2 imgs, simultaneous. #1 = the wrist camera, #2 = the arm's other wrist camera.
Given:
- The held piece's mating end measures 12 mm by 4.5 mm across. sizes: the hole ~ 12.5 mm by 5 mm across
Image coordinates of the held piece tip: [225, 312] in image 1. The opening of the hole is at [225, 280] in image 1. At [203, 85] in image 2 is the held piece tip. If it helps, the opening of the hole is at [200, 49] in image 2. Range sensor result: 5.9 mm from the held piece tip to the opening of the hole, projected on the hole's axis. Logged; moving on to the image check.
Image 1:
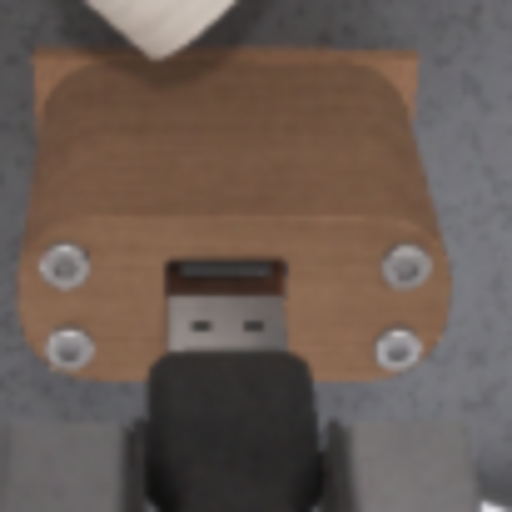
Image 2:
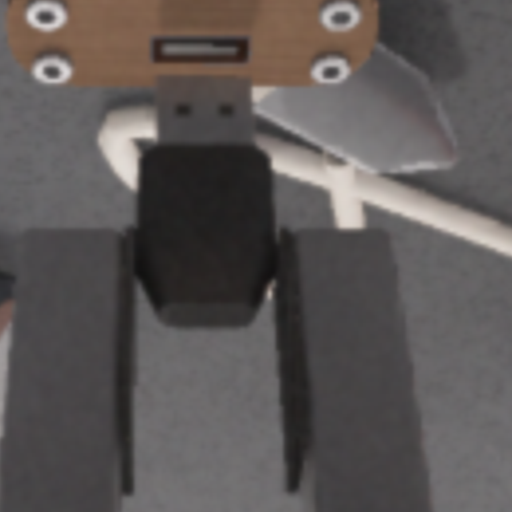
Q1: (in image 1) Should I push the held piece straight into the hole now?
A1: Yes. It's lined up and straight, so guide it straight in.
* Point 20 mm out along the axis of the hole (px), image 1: [231, 395]
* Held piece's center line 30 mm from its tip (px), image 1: [236, 507]
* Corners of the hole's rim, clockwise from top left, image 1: [167, 260], [284, 261], [282, 300], [167, 300]
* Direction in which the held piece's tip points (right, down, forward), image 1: [-0.01, -0.63, 0.77]
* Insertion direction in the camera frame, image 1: [0.00, -0.63, 0.78]
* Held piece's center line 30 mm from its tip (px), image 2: [206, 294]
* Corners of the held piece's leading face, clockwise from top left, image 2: [155, 73], [252, 74], [249, 97], [155, 96]
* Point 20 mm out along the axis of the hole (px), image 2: [204, 178]
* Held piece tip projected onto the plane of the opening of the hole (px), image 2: [202, 49]
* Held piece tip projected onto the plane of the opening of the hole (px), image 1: [223, 280]
